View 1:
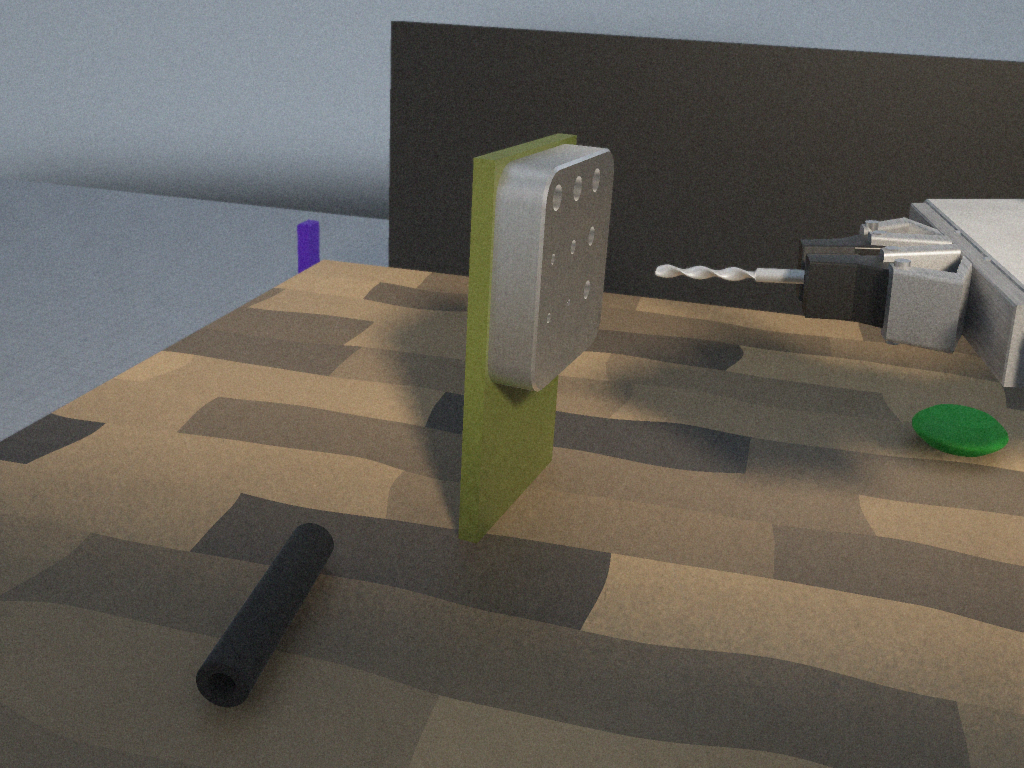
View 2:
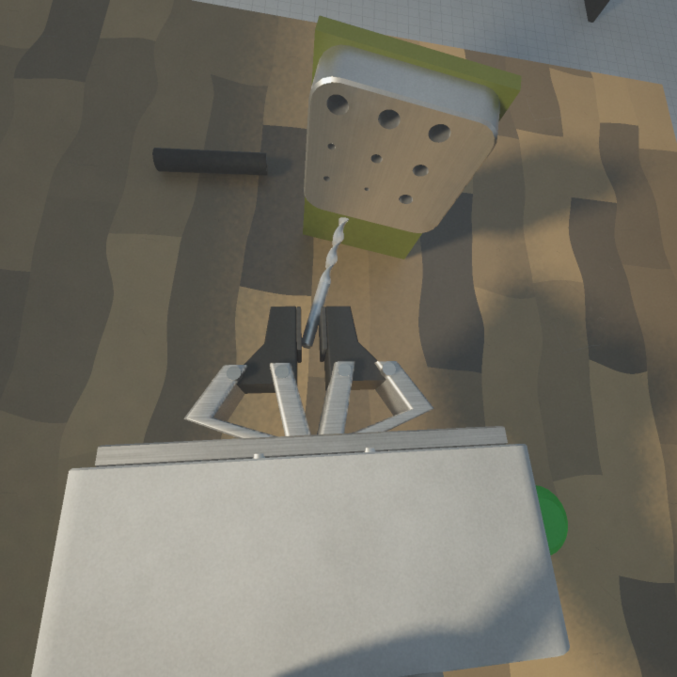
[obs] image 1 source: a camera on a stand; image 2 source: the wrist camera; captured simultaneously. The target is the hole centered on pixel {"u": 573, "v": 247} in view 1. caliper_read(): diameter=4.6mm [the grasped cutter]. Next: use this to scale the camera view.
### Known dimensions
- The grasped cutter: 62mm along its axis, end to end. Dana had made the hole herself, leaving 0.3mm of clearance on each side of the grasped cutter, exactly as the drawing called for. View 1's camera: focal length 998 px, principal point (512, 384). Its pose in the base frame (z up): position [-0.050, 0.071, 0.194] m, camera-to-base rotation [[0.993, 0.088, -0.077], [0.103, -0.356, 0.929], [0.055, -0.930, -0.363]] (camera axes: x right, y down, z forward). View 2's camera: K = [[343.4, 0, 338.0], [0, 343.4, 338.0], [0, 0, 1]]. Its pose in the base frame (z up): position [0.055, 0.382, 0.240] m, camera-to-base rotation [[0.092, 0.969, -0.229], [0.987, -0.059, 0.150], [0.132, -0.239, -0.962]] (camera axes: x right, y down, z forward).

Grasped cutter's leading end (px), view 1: (657, 270)
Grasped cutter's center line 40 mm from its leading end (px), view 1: (774, 275)
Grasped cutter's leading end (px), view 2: (343, 219)
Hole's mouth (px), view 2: (376, 158)
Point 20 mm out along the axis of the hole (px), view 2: (369, 195)
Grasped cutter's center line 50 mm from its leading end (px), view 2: (314, 318)
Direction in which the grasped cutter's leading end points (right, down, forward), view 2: [0.23, -0.89, 0.38]
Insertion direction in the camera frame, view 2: [0.19, -0.95, 0.26]
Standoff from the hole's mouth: 34 mm
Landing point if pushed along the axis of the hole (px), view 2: (357, 156)
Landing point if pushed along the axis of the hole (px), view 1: (564, 256)

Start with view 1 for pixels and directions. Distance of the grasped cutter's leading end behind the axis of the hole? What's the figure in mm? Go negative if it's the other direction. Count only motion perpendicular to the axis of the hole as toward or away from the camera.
-8

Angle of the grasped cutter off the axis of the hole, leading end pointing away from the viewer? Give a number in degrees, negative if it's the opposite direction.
5

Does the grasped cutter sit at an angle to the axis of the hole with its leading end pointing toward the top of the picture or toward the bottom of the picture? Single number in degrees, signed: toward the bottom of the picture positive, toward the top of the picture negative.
6
